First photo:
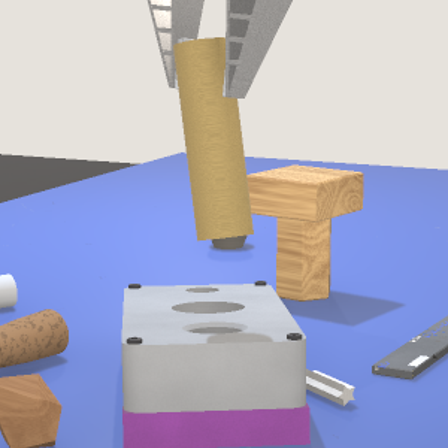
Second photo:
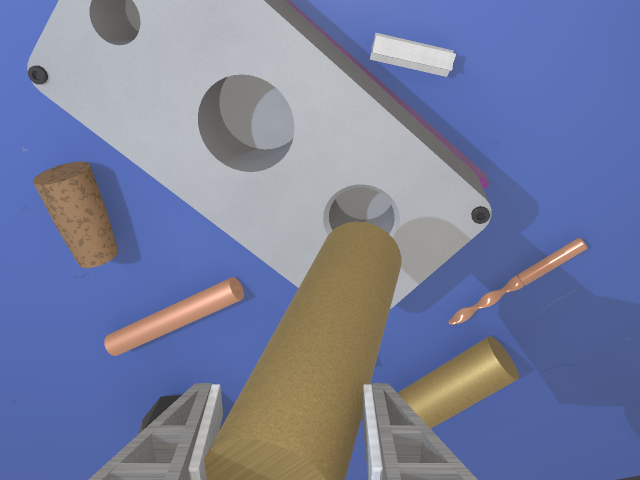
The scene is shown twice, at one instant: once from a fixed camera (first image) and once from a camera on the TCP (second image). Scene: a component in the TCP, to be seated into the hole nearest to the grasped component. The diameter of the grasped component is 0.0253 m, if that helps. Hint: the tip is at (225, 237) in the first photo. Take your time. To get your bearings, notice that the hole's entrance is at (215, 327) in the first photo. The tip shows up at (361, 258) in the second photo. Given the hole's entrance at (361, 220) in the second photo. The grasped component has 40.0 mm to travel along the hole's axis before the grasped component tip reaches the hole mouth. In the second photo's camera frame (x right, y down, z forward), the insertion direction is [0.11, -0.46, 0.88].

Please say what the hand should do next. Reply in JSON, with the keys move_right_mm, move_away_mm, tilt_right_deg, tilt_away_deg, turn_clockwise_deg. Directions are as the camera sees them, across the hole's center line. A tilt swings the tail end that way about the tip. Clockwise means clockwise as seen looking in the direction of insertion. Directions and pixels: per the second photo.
{"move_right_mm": -1.3, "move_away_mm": 5.9, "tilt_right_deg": 8, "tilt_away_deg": -1, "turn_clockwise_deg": 0}
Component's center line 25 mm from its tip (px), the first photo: (218, 181)
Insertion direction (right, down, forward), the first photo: [0.01, 0.98, 0.18]
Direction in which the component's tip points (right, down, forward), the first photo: [0.12, 0.99, 0.08]
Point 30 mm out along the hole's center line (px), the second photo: (357, 258)
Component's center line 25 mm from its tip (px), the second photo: (343, 302)
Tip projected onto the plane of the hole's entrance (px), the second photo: (366, 206)
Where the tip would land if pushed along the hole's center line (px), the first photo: (226, 326)
